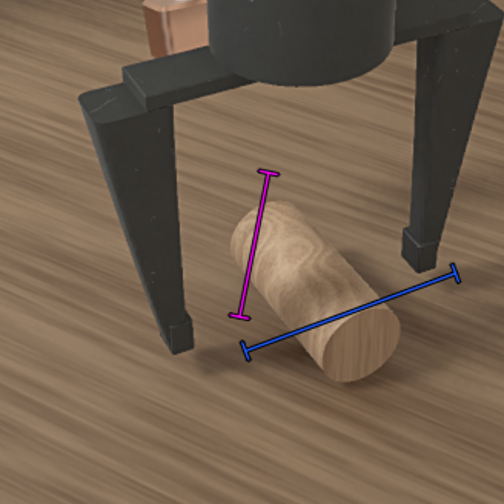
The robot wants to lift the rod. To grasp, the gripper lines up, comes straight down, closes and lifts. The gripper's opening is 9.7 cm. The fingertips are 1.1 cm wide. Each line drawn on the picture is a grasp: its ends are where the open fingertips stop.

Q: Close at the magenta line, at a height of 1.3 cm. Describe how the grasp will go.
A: A finger catches its edge, and pushes it aside.
